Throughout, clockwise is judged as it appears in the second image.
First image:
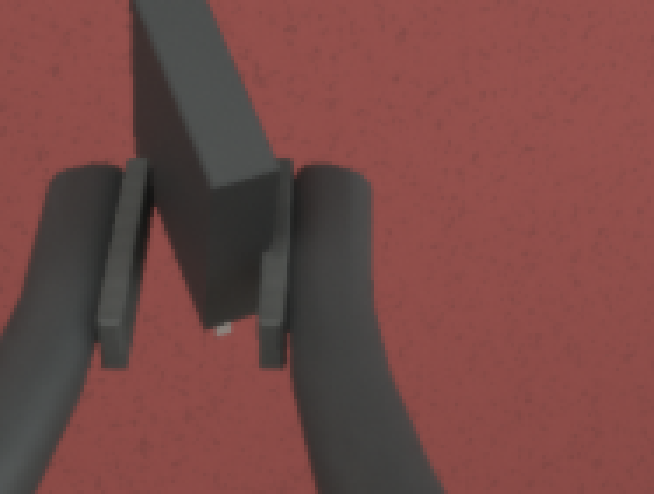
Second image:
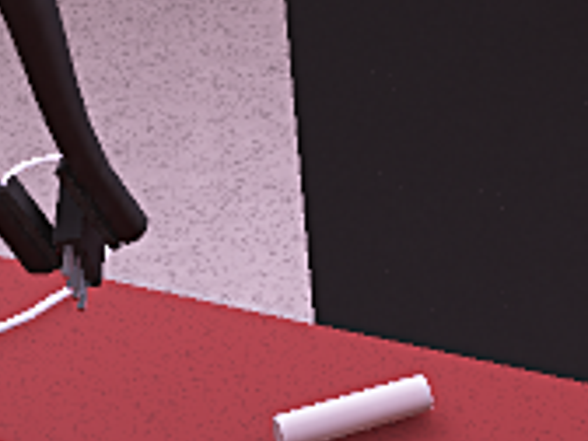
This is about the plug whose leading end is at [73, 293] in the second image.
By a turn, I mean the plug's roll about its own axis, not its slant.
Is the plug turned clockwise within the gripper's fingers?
Yes
